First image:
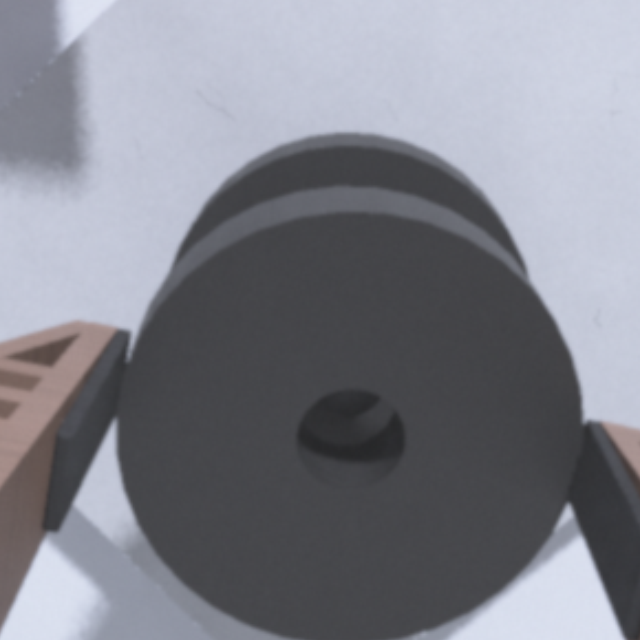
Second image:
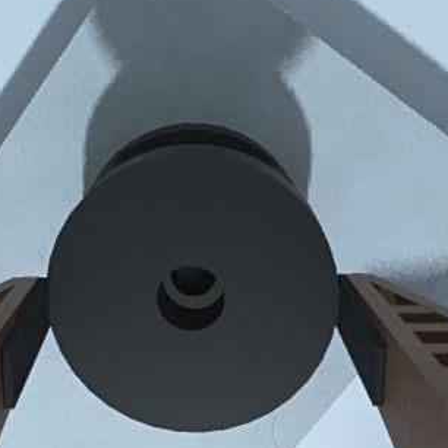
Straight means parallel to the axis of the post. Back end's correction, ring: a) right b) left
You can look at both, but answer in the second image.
a
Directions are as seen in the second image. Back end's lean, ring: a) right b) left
b
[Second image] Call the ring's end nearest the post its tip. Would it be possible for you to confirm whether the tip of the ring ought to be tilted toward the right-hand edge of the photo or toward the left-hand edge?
It ought to be tilted toward the left-hand edge.
